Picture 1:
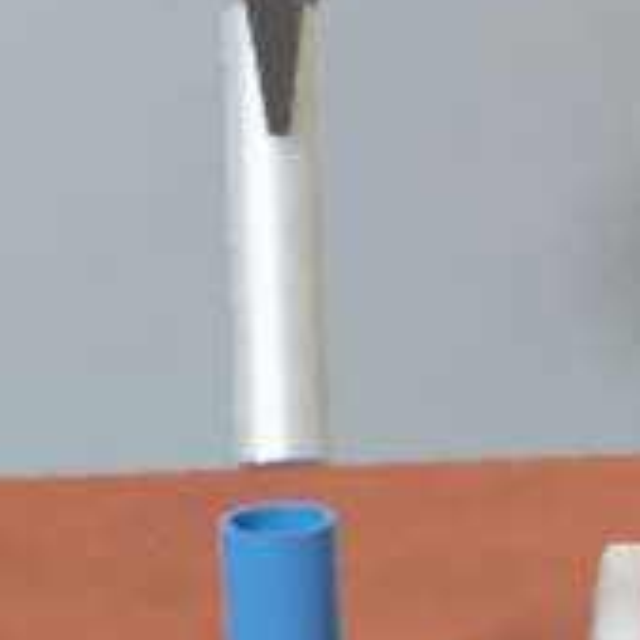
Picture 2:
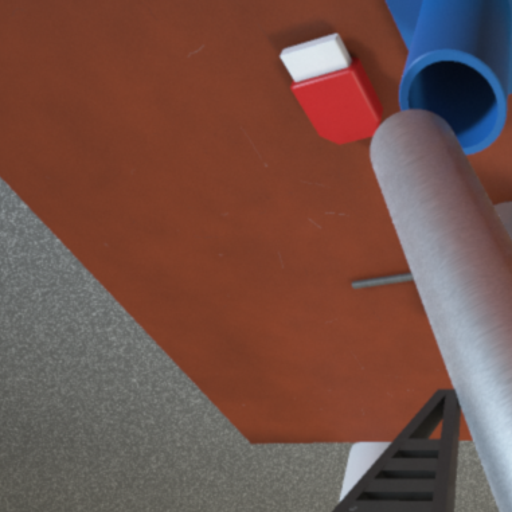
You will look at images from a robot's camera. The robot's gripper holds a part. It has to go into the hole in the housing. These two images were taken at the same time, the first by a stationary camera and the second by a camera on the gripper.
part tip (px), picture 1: (284, 463)
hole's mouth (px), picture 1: (277, 518)
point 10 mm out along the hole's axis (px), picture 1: (274, 480)
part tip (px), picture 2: (414, 153)
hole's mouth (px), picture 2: (453, 107)
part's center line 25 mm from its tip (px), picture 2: (440, 209)
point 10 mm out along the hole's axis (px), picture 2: (450, 127)
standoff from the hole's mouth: 16.5 mm
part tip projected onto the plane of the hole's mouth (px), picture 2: (422, 119)
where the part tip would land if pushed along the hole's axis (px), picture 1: (288, 528)
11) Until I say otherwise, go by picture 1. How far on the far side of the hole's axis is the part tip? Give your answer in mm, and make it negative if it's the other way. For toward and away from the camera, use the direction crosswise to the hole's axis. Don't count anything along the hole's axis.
-9.5
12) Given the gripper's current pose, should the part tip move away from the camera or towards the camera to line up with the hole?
away
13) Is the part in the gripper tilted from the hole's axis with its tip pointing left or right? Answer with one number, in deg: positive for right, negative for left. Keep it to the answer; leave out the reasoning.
-1.7
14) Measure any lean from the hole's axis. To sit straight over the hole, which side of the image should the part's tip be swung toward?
Right
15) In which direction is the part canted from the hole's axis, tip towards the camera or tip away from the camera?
towards
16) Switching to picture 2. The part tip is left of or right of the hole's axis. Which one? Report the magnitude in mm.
7.7 mm left
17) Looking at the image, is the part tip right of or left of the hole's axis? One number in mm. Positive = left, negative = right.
7.7
